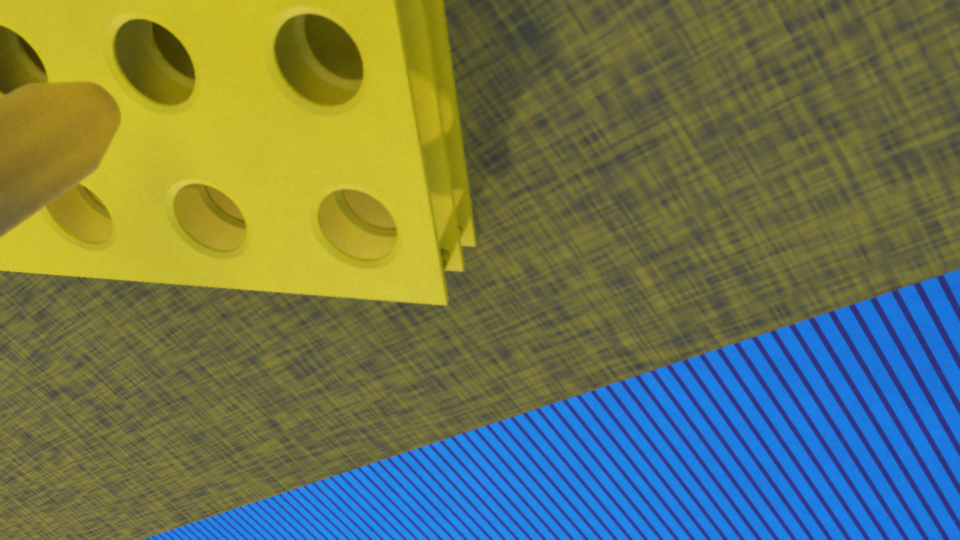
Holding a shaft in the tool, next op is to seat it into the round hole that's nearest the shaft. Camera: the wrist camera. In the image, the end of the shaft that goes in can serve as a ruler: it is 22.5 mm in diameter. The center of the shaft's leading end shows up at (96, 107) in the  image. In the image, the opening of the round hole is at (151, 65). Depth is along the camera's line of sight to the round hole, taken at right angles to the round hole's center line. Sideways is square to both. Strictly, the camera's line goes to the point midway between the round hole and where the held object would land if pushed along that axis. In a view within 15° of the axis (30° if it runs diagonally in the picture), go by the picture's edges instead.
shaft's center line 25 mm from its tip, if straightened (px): (20, 157)
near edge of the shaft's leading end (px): (112, 97)
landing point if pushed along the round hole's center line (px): (154, 69)
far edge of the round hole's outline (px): (124, 83)
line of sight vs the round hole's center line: 43.0°
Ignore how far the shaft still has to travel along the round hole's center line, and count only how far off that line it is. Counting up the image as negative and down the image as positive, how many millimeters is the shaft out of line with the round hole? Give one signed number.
+1 mm
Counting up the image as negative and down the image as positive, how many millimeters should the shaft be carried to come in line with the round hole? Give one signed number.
-1 mm
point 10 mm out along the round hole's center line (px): (128, 80)
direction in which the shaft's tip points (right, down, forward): [0.28, -0.56, 0.78]
